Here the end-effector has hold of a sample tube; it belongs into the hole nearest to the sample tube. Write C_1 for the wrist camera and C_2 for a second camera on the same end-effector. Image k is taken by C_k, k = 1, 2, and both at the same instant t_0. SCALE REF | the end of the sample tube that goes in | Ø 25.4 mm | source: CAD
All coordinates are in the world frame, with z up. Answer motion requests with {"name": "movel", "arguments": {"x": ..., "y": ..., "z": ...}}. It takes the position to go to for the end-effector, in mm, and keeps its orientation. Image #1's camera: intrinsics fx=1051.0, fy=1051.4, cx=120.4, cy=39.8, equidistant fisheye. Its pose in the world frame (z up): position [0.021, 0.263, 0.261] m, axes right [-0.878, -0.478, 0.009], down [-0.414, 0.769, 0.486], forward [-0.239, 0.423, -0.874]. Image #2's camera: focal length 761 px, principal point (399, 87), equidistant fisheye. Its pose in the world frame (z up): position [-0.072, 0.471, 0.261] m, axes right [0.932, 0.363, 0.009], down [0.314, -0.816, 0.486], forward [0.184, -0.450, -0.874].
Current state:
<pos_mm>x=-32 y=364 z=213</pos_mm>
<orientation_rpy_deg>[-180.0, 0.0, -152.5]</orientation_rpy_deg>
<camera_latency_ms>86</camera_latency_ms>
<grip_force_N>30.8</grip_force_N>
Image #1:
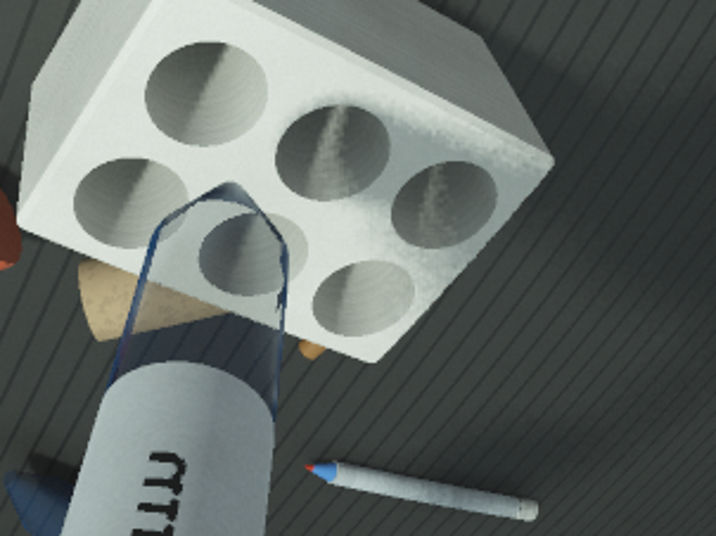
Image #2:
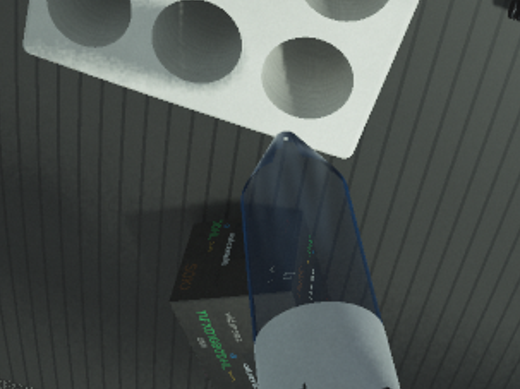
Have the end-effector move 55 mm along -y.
{"name": "movel", "arguments": {"x": -32, "y": 309, "z": 213}}
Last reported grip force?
30.8 N
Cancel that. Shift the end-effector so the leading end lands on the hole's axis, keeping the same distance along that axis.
{"name": "movel", "arguments": {"x": -30, "y": 364, "z": 213}}
